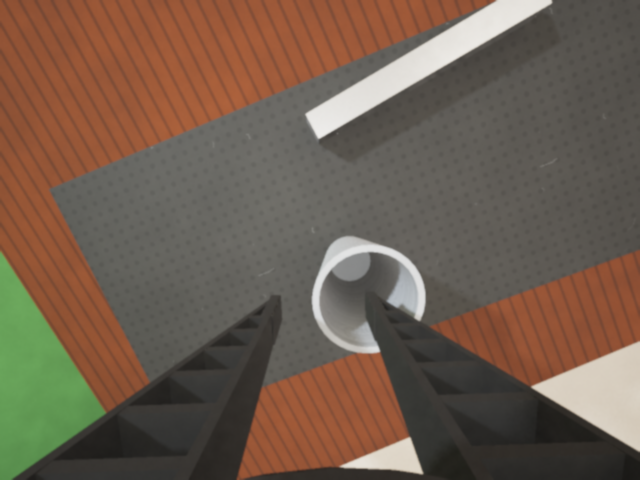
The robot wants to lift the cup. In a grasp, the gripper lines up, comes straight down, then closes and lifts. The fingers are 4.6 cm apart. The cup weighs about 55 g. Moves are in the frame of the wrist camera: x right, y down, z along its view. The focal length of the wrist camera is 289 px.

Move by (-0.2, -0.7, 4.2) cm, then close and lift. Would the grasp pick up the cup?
Yes.
